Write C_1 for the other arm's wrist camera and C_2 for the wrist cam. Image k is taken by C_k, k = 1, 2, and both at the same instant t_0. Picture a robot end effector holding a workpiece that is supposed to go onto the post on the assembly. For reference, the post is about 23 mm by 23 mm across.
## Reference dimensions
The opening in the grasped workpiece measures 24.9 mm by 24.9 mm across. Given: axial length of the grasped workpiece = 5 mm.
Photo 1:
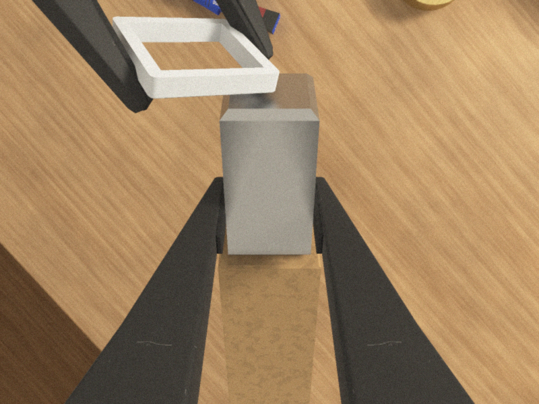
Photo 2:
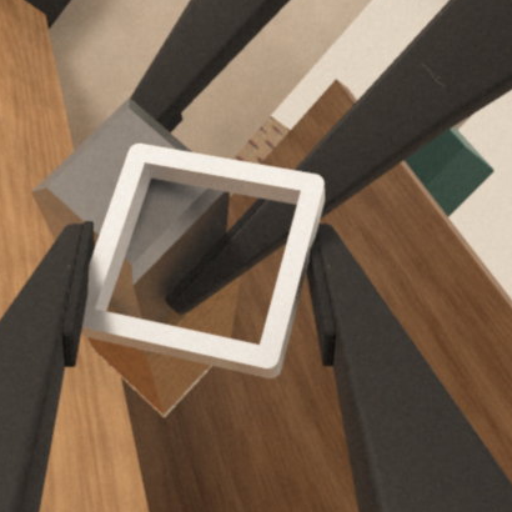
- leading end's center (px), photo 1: [192, 64]
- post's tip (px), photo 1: [269, 90]
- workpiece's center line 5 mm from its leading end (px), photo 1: [194, 44]
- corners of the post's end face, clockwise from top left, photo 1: [232, 73], [306, 73], [310, 108], [228, 108]
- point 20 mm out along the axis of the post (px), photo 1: [269, 7]
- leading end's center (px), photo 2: [204, 262]
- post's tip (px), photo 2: [130, 184]
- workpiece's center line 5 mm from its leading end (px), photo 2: [199, 249]
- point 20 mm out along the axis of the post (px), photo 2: [120, 135]
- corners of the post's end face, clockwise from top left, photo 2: [46, 187], [128, 107], [213, 181], [131, 264]
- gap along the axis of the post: 5.5 mm
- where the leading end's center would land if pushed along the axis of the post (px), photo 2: [204, 272]
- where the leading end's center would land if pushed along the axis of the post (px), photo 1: [194, 85]

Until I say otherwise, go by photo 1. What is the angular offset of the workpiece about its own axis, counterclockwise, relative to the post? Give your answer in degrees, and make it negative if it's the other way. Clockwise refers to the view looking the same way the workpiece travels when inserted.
27.5

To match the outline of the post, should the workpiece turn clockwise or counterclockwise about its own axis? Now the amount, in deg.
clockwise, 27.5 degrees

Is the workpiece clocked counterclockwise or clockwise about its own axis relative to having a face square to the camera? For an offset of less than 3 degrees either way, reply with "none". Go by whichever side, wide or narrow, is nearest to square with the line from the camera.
counterclockwise

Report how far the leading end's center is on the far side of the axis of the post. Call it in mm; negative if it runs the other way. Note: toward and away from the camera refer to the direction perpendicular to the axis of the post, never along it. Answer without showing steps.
4.1

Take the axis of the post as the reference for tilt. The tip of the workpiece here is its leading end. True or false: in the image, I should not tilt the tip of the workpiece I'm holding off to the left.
True

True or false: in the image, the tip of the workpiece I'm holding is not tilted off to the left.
False

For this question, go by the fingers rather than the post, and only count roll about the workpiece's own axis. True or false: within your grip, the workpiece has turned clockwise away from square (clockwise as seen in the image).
True

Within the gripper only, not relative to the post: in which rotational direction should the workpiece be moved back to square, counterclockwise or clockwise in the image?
Counterclockwise

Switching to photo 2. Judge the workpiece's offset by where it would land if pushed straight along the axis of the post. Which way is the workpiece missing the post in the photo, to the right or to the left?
It's missing it to the right.

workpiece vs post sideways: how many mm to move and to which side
10.2 mm, left
